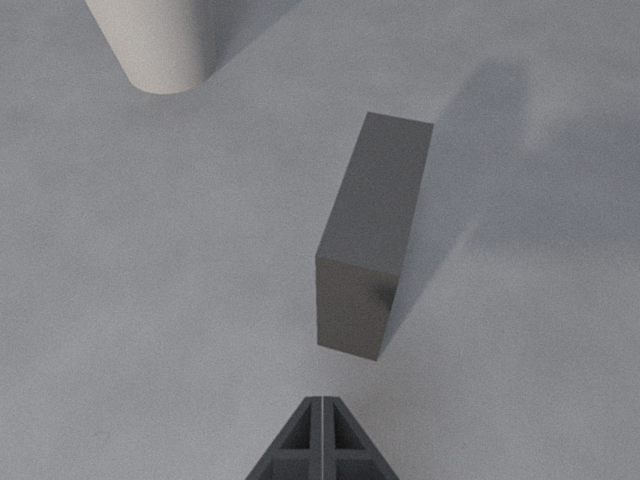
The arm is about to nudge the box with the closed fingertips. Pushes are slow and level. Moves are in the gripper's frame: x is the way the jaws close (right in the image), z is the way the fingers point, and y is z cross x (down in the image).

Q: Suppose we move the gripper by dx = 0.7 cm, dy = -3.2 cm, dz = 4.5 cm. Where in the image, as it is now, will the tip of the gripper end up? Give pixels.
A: (344, 239)

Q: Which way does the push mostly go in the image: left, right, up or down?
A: up

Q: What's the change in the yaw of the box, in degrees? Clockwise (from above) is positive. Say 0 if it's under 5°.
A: 6
